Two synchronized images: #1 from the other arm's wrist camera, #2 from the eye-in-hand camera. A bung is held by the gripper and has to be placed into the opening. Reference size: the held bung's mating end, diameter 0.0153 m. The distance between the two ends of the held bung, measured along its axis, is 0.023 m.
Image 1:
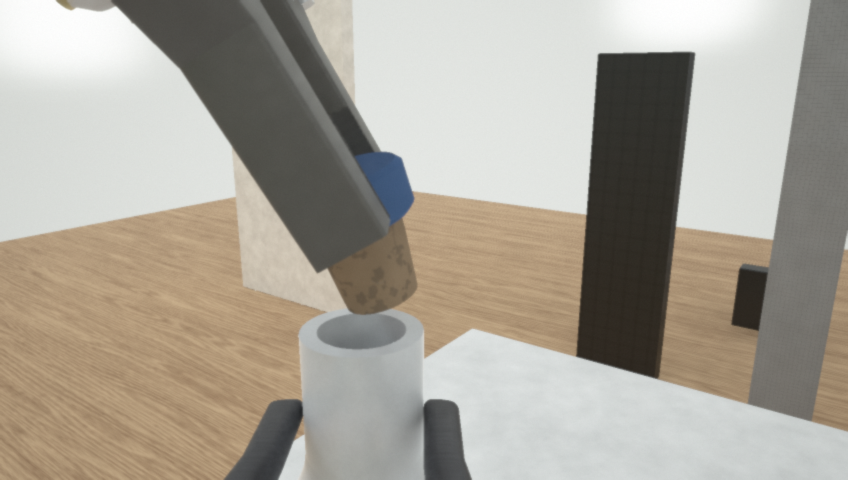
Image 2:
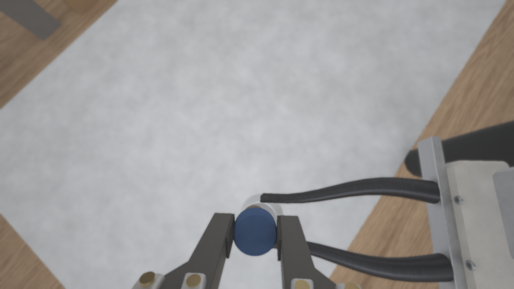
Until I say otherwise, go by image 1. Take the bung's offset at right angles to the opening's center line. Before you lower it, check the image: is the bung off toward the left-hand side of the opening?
No
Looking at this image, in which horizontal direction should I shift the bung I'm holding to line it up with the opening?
To the left.
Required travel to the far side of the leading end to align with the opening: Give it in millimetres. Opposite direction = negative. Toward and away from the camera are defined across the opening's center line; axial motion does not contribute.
-2.4
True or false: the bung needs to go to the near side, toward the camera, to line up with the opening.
True
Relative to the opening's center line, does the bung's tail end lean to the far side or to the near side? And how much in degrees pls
Near side, 5 deg
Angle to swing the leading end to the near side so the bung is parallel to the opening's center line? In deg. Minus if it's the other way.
5
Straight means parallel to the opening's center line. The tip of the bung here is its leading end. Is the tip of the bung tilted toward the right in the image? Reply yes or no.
yes
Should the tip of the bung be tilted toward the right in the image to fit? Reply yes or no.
no
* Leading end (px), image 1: (382, 294)
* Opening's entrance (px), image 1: (361, 329)
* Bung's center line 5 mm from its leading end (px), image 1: (373, 270)
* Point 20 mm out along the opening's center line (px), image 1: (358, 219)
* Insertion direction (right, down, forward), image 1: [0.00, 0.96, 0.26]
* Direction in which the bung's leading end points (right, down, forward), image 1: [0.28, 0.89, 0.35]
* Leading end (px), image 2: (253, 216)
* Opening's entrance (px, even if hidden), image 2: (258, 221)
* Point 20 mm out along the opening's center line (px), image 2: (257, 226)
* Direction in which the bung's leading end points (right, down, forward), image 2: [-0.04, -0.04, 1.00]
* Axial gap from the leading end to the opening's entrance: 5.6 mm
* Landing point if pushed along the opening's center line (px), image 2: (254, 215)
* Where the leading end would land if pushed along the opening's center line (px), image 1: (382, 323)
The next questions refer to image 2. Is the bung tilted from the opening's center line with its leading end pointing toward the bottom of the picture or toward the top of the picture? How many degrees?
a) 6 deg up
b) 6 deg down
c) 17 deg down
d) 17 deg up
d
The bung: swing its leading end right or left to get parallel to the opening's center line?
Right
